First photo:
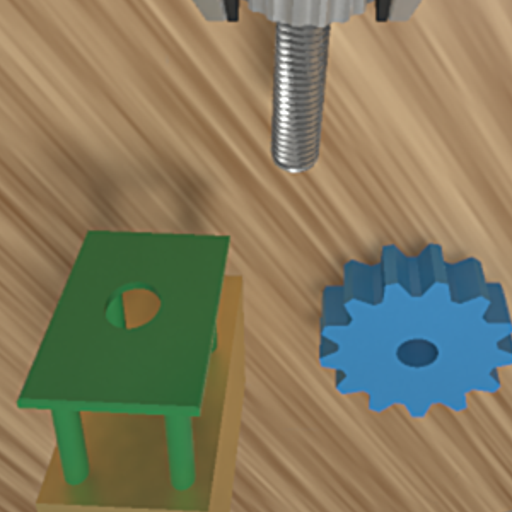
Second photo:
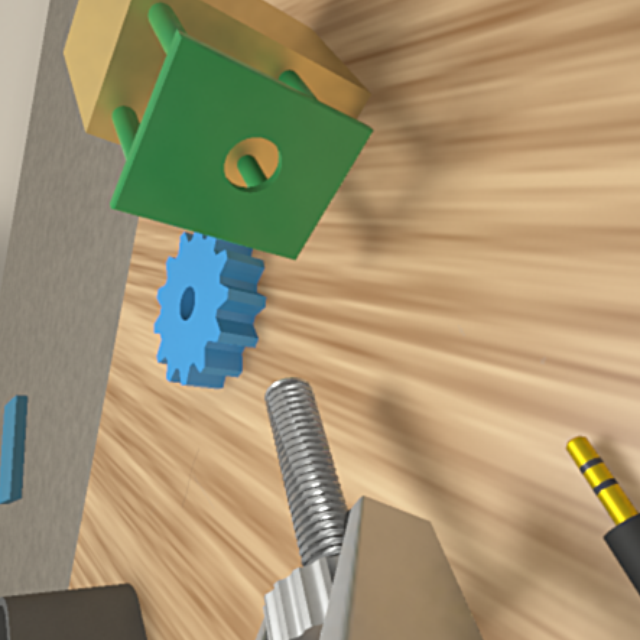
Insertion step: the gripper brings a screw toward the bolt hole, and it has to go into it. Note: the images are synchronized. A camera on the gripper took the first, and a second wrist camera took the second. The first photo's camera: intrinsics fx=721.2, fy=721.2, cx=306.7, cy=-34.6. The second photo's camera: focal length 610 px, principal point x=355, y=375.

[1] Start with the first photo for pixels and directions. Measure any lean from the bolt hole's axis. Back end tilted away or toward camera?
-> toward
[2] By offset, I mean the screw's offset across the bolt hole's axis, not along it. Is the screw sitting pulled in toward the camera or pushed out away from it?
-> Pushed out away from the camera, 8.8 mm.
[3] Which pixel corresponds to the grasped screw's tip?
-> x=294, y=154
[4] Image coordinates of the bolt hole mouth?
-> x=132, y=304
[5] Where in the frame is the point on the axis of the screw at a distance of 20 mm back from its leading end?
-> x=299, y=79
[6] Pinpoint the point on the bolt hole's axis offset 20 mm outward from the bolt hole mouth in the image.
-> x=123, y=228
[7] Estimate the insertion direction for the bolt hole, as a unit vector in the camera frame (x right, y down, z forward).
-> [-0.02, 0.91, 0.42]
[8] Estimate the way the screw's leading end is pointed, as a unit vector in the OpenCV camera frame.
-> [-0.06, 0.84, 0.54]
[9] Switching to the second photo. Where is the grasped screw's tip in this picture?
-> x=288, y=392
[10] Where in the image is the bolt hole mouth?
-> x=253, y=166
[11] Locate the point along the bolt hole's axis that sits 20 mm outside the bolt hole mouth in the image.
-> x=289, y=227
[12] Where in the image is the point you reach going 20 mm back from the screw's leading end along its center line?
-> x=309, y=474
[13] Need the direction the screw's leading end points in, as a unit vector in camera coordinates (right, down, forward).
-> [-0.26, -0.72, 0.64]
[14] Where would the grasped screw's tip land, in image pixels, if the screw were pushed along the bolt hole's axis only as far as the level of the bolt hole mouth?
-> x=249, y=307
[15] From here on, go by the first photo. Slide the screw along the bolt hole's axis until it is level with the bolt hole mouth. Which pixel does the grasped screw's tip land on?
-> x=293, y=252
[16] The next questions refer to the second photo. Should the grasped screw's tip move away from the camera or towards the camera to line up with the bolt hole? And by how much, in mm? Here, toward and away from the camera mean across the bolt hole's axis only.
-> 31.8 mm towards
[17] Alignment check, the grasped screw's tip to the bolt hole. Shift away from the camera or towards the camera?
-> towards
